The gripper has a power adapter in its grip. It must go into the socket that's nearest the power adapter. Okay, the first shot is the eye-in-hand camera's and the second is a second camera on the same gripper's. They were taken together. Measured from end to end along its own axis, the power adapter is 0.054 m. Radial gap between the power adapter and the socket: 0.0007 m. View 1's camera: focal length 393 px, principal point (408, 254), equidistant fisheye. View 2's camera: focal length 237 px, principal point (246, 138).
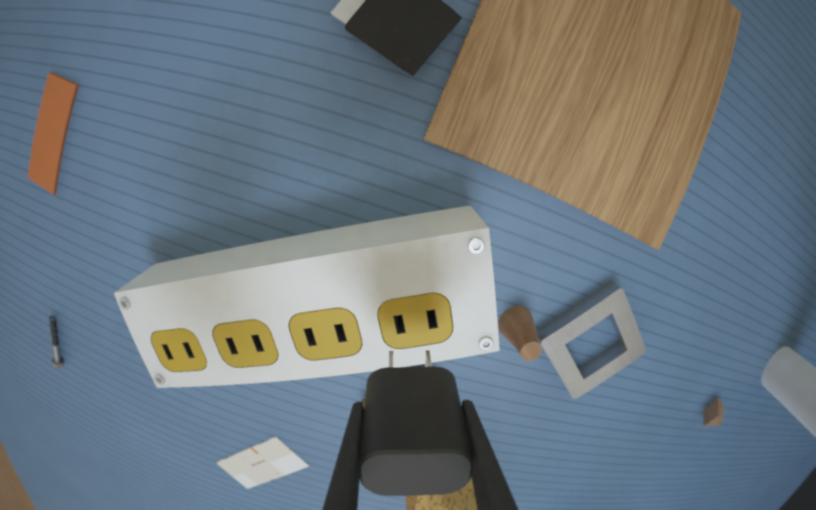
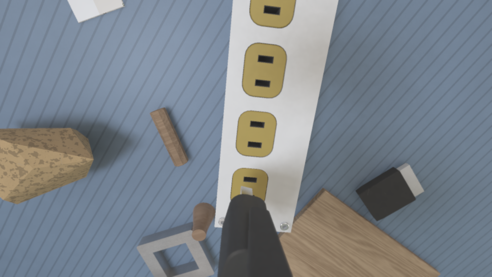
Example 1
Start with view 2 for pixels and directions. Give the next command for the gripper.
Turn the power adapter 10° counterclockwise, as seen from its rear end. Move the power adapter 3.8 mm right and 4.3 mm away from the camera. Then push it straight in.
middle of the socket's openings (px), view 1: (415, 322)
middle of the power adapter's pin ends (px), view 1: (409, 357)
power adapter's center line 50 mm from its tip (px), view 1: (415, 465)
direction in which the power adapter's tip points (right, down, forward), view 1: [-0.03, -0.33, 0.95]
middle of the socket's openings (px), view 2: (249, 188)
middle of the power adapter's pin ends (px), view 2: (243, 197)
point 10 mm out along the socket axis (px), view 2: (249, 197)
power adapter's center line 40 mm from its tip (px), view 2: (244, 252)
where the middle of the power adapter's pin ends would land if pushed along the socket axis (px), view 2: (242, 182)
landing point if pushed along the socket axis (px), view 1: (408, 333)
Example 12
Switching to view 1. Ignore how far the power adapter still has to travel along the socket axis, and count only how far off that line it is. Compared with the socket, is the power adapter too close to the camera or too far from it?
Too far
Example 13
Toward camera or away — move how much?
4.8 mm toward the camera.
